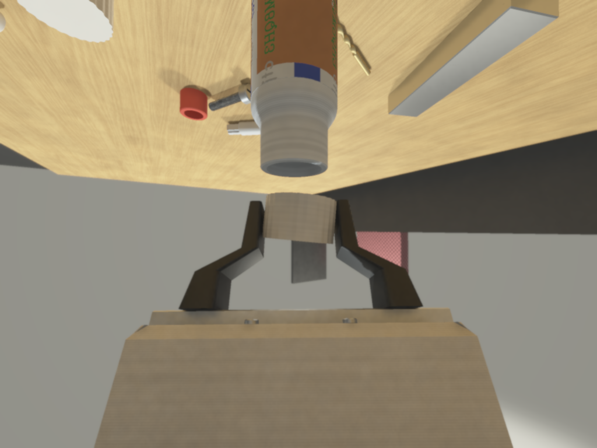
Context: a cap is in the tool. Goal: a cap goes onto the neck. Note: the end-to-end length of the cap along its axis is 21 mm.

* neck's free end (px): [294, 169]
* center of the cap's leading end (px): [301, 200]
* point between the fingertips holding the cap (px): [299, 209]
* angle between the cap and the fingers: 23°
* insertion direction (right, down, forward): [0.00, -1.00, 0.02]
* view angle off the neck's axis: 75°
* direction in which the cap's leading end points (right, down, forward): [0.09, -0.99, 0.07]
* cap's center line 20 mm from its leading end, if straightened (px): [301, 238]
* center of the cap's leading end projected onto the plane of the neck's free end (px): [301, 179]
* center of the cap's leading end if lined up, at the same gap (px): [294, 194]
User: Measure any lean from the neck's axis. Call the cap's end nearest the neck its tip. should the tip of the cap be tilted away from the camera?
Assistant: no
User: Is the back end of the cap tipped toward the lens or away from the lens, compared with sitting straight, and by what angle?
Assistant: Toward the lens, 3°
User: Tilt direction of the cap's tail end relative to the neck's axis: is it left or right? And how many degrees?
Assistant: left, 5°
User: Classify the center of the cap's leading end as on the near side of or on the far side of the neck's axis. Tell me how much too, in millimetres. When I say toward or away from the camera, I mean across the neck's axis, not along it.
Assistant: far side, 19.1 mm
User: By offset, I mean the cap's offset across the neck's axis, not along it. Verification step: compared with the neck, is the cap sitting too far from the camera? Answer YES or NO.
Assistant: YES
